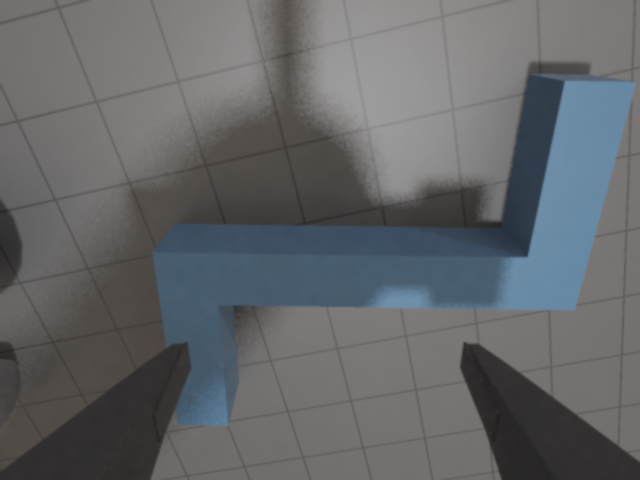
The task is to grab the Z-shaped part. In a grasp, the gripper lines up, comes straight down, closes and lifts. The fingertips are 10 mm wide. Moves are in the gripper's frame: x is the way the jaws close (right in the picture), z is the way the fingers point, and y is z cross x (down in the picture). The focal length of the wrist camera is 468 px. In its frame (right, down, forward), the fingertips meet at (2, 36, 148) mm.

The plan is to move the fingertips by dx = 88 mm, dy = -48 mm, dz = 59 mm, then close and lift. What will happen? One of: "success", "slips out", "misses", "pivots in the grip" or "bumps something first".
success
